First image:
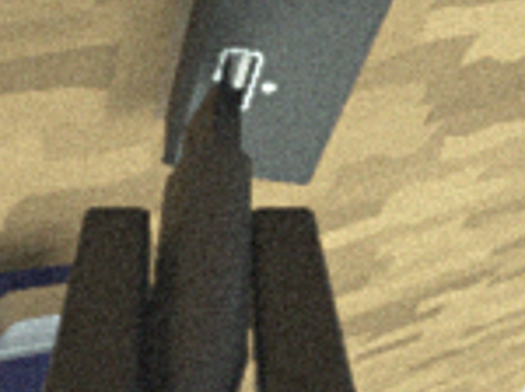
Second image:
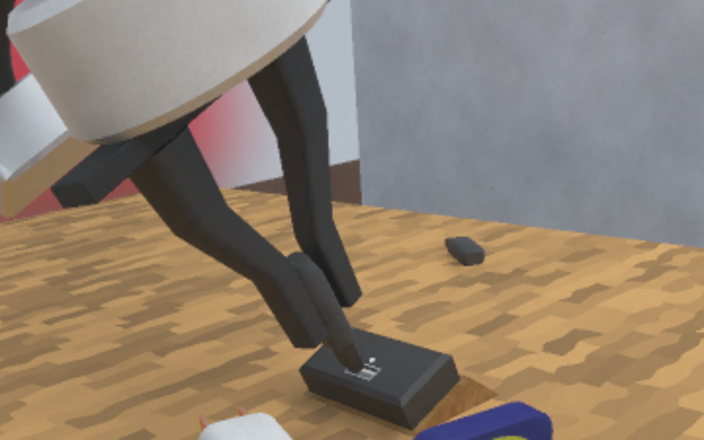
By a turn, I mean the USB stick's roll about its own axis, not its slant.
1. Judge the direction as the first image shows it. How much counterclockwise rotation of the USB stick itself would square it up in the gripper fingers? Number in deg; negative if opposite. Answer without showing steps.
+24
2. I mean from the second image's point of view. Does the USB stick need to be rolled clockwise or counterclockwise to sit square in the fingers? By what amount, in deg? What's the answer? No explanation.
Counterclockwise, 24°
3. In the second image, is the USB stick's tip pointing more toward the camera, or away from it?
Away
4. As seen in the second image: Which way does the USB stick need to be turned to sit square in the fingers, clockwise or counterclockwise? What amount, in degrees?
Counterclockwise, 24°
